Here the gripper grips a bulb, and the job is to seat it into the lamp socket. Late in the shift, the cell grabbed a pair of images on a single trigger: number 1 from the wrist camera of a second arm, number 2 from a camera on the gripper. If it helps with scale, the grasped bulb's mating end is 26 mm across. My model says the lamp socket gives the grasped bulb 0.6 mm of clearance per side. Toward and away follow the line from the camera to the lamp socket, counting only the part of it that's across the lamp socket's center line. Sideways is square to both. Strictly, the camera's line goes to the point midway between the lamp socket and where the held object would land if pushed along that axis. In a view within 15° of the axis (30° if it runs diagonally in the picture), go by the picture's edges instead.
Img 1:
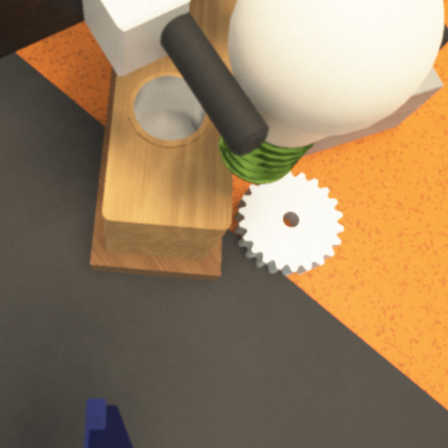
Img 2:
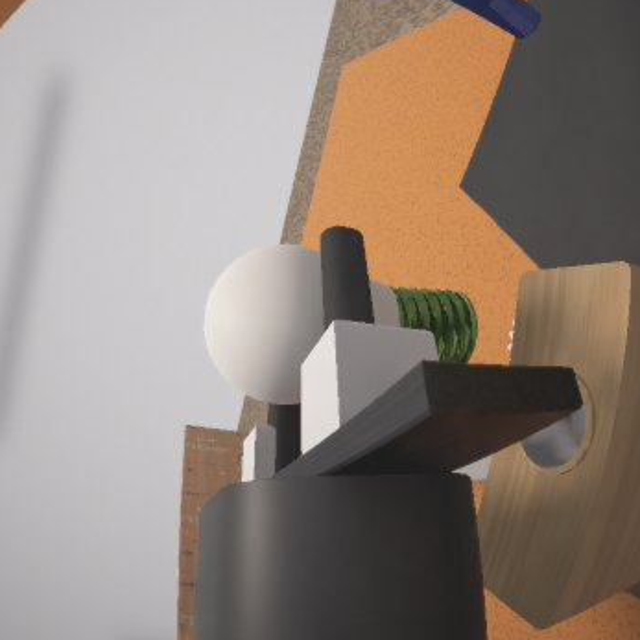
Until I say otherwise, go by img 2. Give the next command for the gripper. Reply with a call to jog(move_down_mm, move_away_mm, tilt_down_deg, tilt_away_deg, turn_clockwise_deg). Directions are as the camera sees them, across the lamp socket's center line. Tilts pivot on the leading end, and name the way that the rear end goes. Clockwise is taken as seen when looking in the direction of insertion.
jog(26.9, -24.6, -4, -3, 0)
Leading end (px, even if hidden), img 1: (256, 150)
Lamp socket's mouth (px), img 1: (169, 107)
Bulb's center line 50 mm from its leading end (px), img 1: (320, 48)
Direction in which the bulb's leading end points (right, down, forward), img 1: [-0.06, 0.37, 0.93]
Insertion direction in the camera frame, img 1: [-0.01, 0.30, 0.95]
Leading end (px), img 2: (456, 330)
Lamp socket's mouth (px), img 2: (550, 422)
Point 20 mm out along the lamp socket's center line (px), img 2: (499, 426)
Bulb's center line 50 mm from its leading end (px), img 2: (299, 325)
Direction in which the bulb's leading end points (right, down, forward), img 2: [0.98, 0.10, 0.17]
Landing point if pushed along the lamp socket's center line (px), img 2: (502, 335)
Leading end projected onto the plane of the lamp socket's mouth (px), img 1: (242, 172)
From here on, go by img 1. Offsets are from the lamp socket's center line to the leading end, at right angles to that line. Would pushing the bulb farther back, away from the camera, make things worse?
No
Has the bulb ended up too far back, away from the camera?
No
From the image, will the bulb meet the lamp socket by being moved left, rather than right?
Yes
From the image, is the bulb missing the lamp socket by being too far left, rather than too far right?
No
